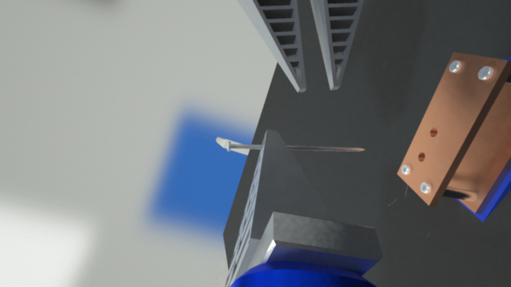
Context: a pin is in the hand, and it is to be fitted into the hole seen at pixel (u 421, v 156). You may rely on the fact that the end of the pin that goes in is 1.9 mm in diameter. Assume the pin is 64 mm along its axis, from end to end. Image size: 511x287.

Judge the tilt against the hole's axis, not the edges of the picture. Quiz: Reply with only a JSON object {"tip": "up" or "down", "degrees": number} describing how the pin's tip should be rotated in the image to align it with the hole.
{"tip": "down", "degrees": 8}
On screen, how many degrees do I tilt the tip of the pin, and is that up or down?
8°, down
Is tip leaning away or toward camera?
away
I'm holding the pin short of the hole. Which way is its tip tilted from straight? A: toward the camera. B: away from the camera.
B
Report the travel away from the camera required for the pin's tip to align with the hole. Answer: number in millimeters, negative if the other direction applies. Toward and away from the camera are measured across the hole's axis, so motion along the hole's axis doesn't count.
-4.7
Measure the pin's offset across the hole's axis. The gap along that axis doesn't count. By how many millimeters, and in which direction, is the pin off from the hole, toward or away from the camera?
4.7 mm away from the camera
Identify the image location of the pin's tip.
(364, 149)
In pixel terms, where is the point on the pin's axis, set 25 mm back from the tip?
(314, 148)
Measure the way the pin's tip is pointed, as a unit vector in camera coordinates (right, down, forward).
[0.98, 0.03, 0.22]
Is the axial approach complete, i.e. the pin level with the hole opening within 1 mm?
No
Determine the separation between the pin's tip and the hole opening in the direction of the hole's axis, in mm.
25.0 mm
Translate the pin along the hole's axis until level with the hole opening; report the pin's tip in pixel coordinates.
(414, 158)
